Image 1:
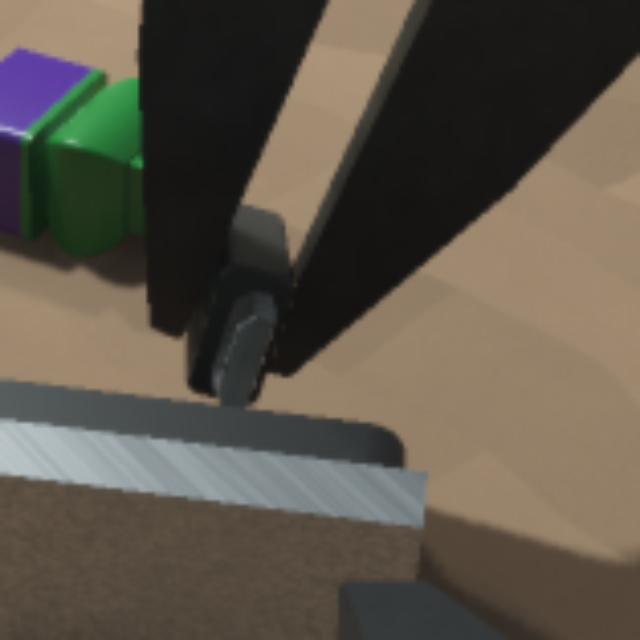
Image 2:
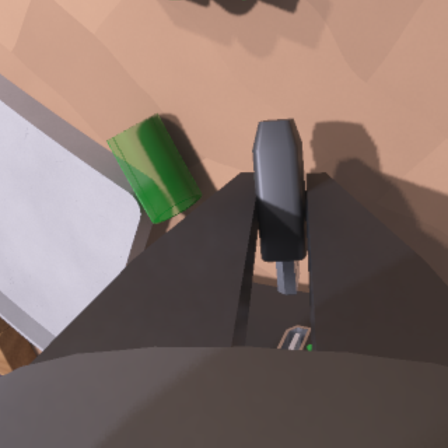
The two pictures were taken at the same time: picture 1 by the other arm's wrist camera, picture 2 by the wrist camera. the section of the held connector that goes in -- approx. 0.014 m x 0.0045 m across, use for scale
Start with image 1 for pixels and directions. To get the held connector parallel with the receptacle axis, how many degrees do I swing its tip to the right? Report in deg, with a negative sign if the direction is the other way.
-7
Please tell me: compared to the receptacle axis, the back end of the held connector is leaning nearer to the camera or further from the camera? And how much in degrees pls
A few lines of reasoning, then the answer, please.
Tip at (243, 365)
30 mm back along its center line: (234, 279)
If it were straight, that would be at (270, 234)
The difference has a component of 45.5 px further from the camera
At about 5.84 px/mm, that's 45.5 / 5.84 = 7.8 mm
Its back end leans asin(7.8 / 30) = 15° that way, so its tip points nearer to the camera
Answer: 15° further
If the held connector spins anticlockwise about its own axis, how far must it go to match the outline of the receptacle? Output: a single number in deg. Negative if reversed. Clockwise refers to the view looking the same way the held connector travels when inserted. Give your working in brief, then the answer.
Across its tip, its midline runs from (226, 360) to (259, 369)
Matched to the receptacle, that would run from (225, 364) to (260, 366)
So it's rolled about 14° anticlockwise
Answer: -14
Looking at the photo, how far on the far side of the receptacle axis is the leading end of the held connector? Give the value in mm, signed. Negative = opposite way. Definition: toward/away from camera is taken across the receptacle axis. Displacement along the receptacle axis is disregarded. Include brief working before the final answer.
Image 1: tip at (243, 365), receptacle at (219, 490)
Image 2: tip at (289, 284), receptacle at (291, 344)
Let g be the gap along the axis, d the offset away from image 1's camera, and s the offset to the right in image 1
s ≈ -0.3 mm
In image 1 it looks 16.2 mm out along the axis: 0.67 g - 0.75 d = 16.2
In image 2 it looks 14.8 mm out along the axis: 0.72 g + 0.68 d - 0.13 s = 14.8
Solving: g = 22.2 mm, d = -1.8 mm
Answer: -1.8
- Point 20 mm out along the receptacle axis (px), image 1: (240, 387)
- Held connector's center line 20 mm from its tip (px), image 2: (283, 205)
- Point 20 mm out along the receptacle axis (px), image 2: (291, 287)
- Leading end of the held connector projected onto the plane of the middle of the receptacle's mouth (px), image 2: (289, 348)
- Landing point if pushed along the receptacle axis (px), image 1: (219, 478)
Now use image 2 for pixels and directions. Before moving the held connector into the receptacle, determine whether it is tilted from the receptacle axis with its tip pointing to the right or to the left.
Right
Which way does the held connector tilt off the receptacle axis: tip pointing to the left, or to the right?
Right
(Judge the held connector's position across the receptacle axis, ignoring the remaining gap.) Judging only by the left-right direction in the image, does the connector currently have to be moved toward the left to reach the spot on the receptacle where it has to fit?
No
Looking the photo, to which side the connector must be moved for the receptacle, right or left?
Right
